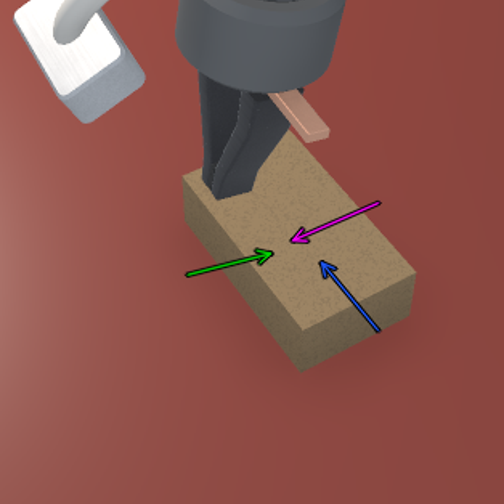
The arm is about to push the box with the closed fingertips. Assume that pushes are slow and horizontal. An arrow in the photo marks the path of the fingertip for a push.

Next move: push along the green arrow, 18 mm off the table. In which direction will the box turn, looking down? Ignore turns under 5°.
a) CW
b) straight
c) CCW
b
